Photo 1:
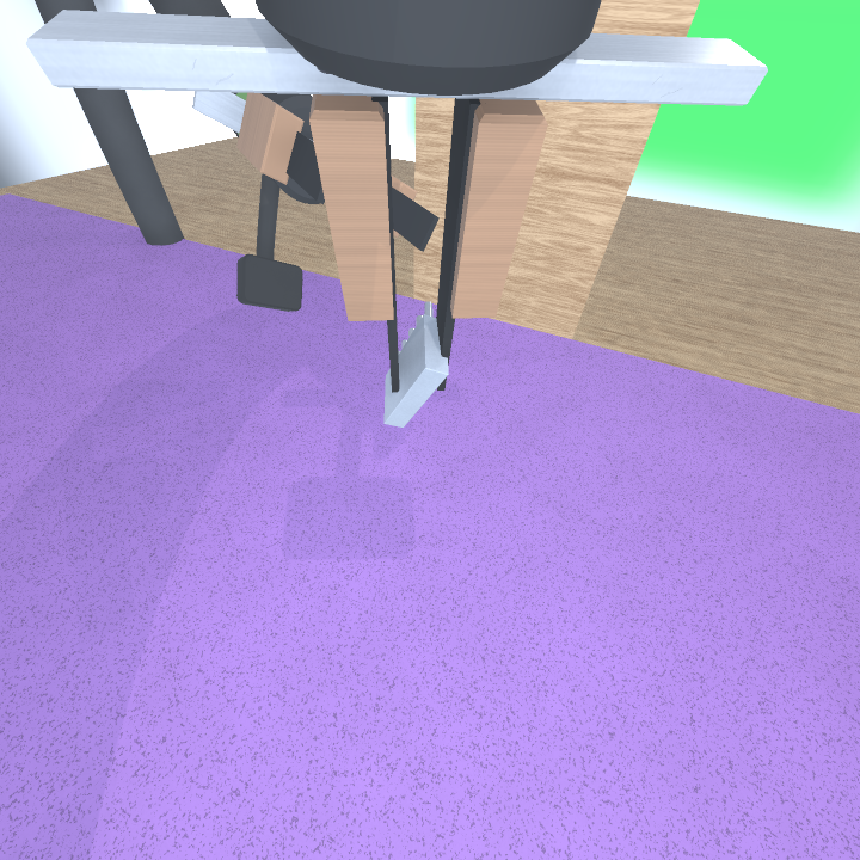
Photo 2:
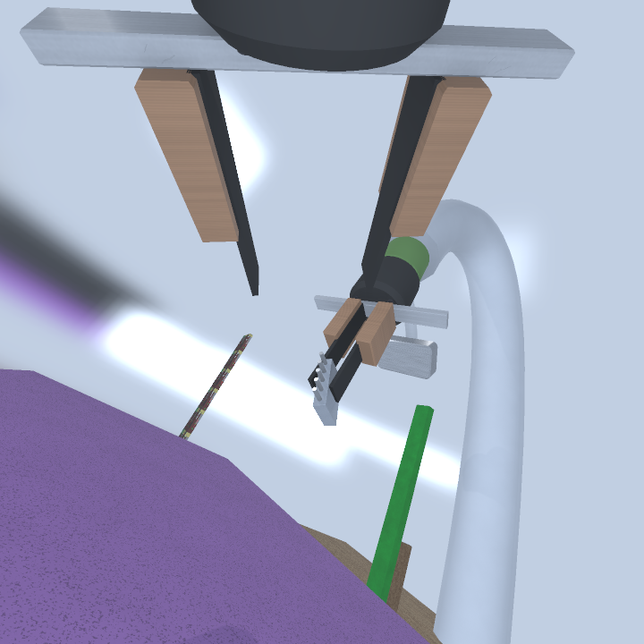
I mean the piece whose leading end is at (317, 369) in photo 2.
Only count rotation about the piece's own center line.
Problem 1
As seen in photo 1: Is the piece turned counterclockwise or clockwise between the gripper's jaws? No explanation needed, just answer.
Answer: Clockwise
